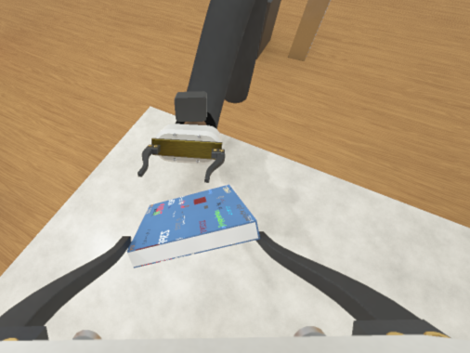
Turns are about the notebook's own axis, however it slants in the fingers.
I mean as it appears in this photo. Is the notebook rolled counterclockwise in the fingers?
Yes
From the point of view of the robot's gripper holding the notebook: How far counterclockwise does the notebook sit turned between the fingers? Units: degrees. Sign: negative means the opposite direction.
13
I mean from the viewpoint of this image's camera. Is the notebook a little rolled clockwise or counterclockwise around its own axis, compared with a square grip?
Counterclockwise
